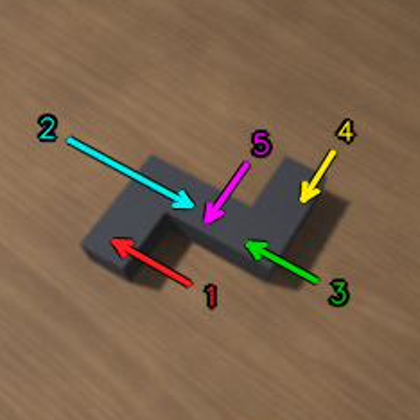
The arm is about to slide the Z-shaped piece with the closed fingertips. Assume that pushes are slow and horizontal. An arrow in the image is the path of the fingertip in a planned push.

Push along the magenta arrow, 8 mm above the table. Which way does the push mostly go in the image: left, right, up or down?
down

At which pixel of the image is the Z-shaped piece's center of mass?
[208, 218]

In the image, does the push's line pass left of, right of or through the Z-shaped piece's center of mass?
Through it

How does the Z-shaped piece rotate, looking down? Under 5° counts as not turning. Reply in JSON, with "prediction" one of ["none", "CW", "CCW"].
{"prediction": "none"}
